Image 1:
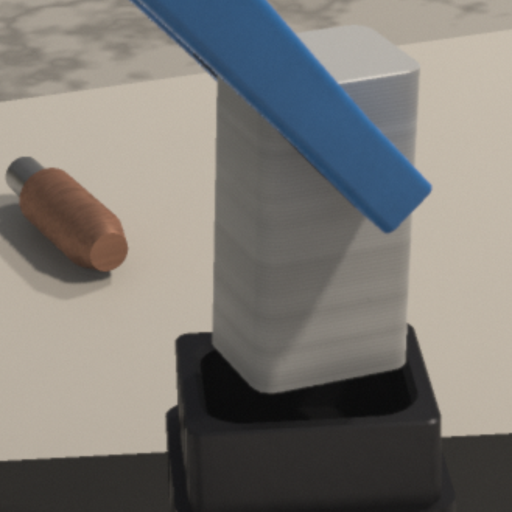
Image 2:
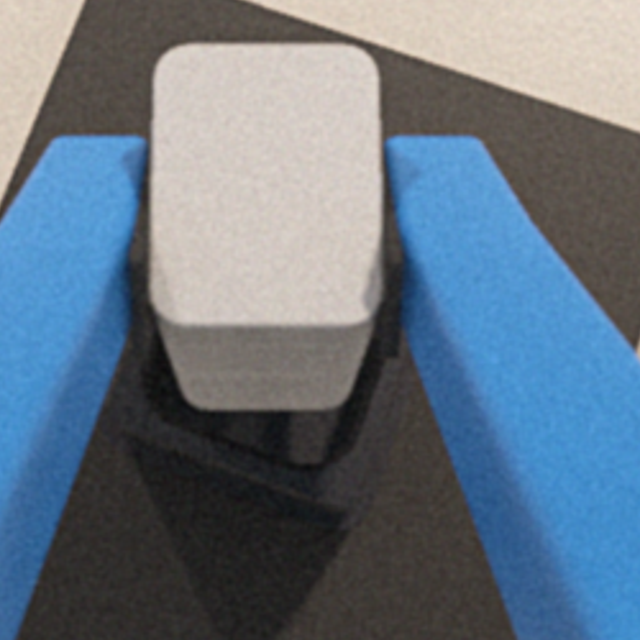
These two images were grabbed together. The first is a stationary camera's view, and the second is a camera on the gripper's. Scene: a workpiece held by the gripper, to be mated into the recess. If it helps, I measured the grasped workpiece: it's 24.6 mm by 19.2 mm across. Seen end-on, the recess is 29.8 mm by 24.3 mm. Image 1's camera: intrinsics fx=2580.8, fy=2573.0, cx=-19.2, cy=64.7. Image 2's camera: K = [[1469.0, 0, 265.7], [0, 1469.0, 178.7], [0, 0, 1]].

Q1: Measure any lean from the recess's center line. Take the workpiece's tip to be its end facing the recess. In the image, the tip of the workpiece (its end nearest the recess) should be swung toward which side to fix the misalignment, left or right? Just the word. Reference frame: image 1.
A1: right
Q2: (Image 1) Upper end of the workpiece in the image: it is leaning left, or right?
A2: right
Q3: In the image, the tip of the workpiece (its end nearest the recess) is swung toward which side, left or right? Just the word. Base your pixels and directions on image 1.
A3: left
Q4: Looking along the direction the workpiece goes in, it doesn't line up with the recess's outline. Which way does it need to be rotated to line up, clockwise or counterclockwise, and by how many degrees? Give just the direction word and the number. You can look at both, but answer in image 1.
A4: clockwise 20
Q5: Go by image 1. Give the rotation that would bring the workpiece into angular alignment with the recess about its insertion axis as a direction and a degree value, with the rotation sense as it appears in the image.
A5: clockwise 20 deg
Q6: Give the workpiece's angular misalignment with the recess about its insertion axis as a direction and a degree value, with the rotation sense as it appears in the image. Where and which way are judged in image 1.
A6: anticlockwise 20 deg
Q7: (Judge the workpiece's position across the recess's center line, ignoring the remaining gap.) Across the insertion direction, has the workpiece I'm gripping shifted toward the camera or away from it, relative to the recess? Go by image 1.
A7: It has shifted away from the camera.
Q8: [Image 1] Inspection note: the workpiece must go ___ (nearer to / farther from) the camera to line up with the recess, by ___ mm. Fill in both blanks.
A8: Nearer to, 2.0 mm
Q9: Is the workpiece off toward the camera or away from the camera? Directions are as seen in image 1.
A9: away from the camera
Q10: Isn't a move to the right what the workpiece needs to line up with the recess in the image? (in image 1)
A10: No
